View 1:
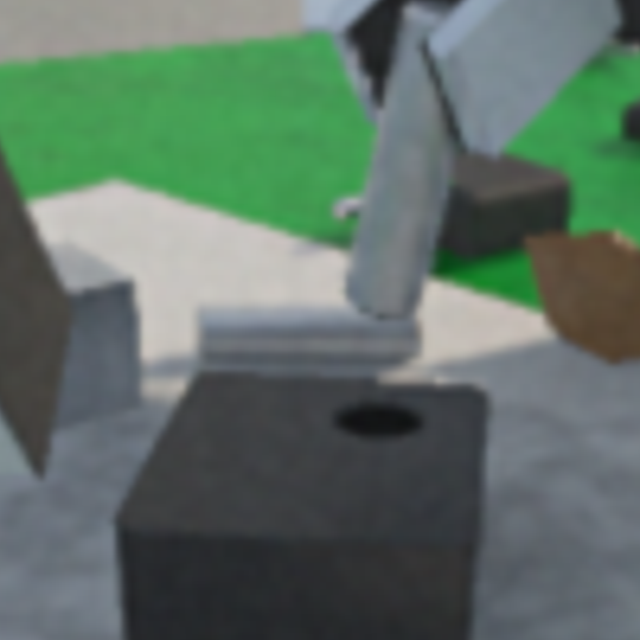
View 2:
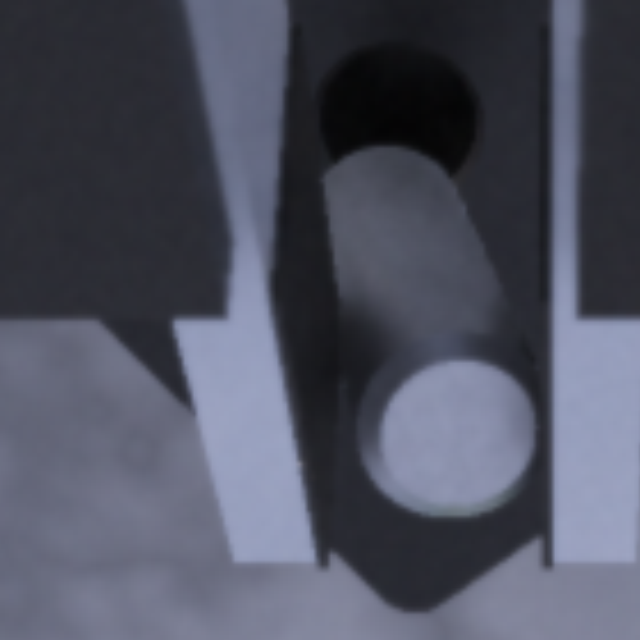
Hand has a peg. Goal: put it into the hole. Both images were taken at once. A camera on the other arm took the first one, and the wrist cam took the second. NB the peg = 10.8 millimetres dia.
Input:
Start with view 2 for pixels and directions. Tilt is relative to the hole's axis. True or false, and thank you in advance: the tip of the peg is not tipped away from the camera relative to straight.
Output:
False

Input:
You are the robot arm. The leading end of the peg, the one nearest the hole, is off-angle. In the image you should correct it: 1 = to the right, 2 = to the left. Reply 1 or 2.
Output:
1

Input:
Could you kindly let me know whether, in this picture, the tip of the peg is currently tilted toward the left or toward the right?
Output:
The tip is tilted toward the left.

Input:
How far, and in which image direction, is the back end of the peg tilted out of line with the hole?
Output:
8° to the right
